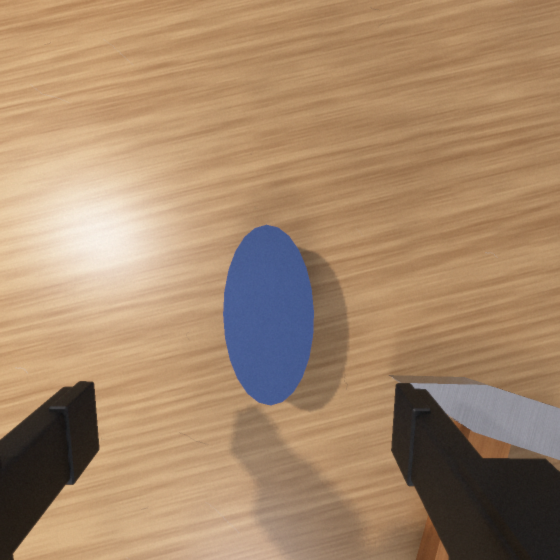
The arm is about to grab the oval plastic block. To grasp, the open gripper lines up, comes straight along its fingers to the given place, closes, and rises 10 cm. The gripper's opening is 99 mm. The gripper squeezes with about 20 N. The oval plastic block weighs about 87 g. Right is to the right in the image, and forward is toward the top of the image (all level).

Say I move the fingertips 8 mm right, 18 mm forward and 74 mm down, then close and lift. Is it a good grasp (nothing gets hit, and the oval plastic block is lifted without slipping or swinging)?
Yes.
